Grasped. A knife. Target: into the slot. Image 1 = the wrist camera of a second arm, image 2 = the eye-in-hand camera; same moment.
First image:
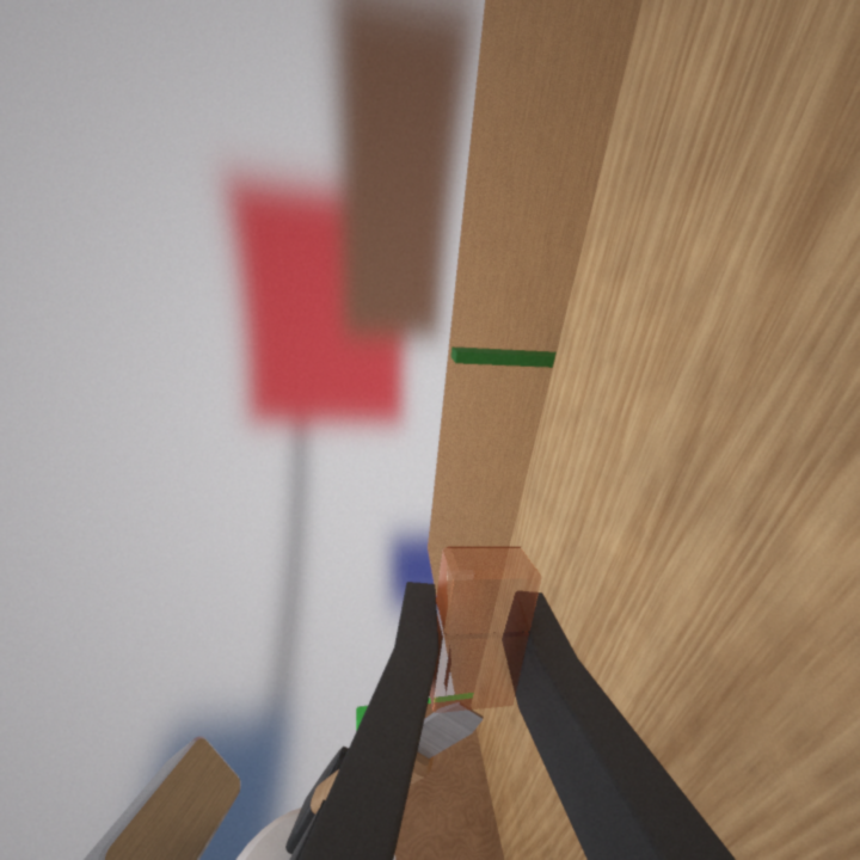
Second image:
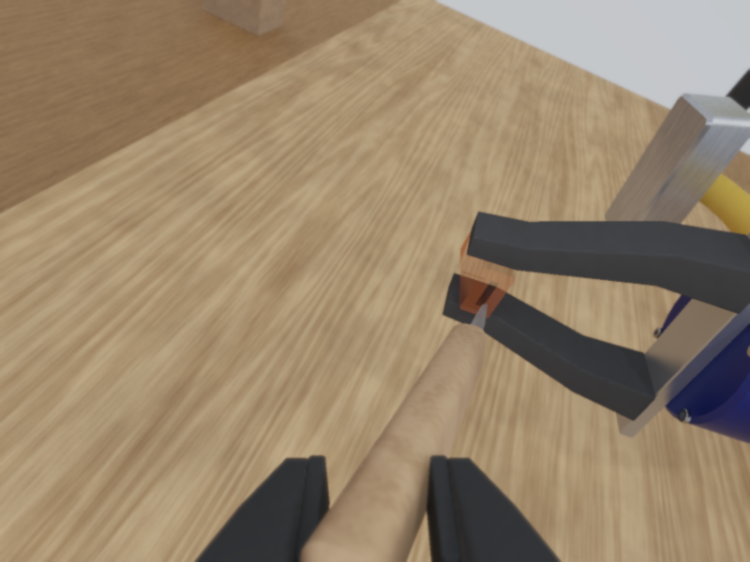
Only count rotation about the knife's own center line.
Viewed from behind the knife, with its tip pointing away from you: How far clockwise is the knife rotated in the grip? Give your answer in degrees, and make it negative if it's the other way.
4
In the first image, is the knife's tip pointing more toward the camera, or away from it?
toward
